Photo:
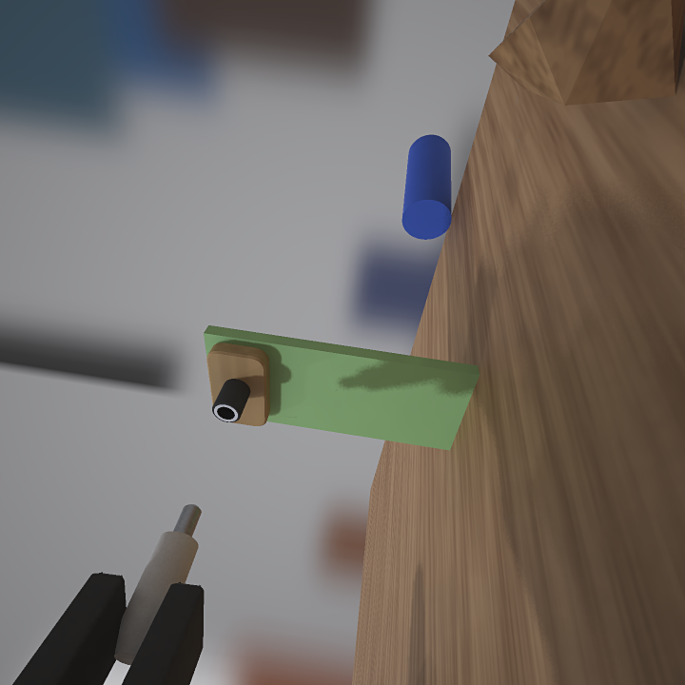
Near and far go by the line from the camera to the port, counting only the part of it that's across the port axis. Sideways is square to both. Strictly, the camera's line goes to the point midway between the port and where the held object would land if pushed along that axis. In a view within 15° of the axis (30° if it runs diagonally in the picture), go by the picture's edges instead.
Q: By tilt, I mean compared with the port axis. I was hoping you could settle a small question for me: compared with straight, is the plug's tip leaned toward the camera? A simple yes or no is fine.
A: No

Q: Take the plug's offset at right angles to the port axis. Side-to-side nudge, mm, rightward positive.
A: -2.8 mm

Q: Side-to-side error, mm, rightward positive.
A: 2.8 mm

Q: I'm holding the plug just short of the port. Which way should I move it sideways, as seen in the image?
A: Left.

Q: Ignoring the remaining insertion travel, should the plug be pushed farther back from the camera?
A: No.

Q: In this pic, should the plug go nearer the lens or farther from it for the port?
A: Nearer

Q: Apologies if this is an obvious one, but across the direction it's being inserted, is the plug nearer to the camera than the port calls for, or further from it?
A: further
